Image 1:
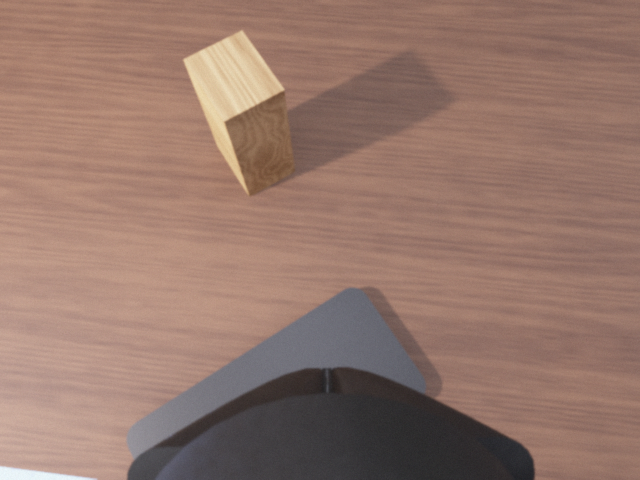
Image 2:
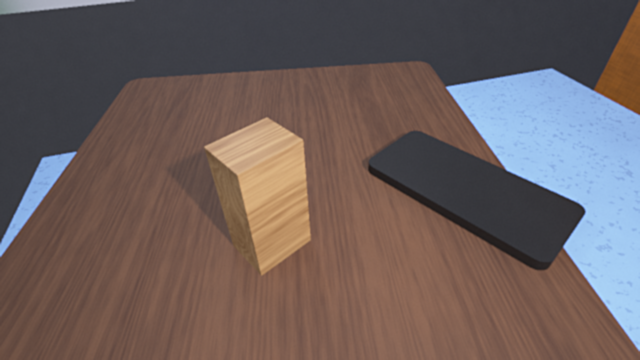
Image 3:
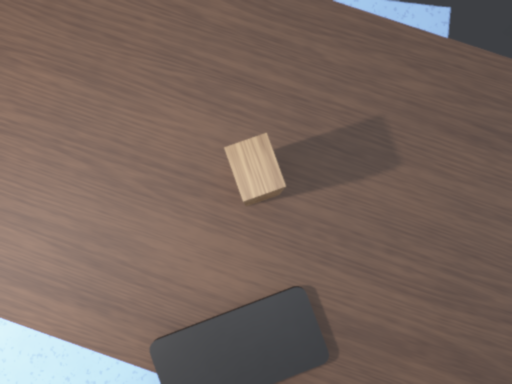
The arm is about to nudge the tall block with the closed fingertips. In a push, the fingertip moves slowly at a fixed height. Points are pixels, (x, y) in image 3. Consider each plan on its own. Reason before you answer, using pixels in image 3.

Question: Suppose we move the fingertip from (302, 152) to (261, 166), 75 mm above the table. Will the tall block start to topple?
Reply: Center of mass: (255, 173)
The push is 75 mm up, and the edge of the base is 17 mm past the center of mass.
Tipping takes table friction over about 0.2, and most tables have more.
Answer: Yes

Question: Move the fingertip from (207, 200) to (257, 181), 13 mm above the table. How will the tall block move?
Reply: Center of mass: (255, 173)
Looking along the push, its line passes 5 mm right of the center of mass.
Pushing on the right turns it counterclockwise.
Answer: It slides, and turns counterclockwise by about 50° (seen from above).

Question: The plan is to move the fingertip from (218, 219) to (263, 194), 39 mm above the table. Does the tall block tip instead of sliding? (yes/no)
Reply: Center of mass: (255, 173)
The push is 39 mm up, and the edge of the base is 24 mm past the center of mass.
Tipping takes table friction over about 0.6, and most tables have less.
Answer: no
